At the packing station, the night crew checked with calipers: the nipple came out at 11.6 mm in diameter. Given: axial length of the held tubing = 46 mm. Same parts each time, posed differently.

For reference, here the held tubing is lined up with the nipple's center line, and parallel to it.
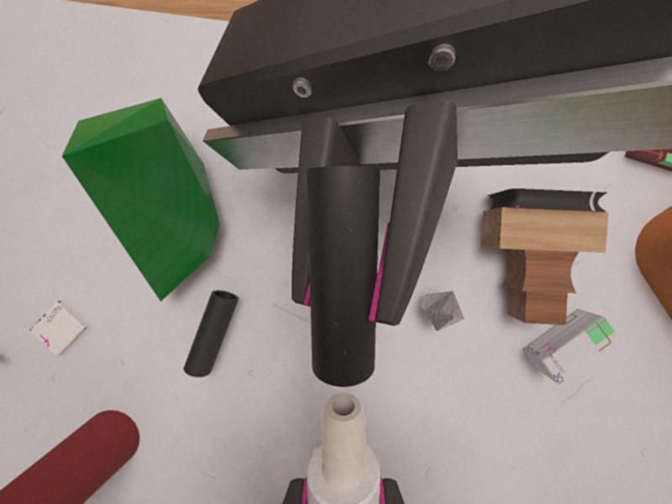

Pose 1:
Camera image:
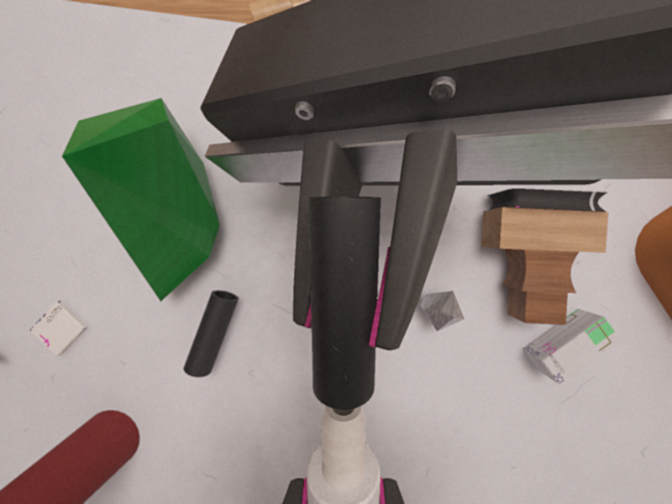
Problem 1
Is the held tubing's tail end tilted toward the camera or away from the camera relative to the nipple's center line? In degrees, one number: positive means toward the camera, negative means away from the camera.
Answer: 0
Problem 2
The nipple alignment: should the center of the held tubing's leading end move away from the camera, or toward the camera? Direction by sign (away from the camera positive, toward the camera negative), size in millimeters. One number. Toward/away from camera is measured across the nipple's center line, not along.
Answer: 0.0
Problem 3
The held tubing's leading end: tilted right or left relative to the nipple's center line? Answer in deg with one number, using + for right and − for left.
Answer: 0
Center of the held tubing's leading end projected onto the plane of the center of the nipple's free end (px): [343, 406]
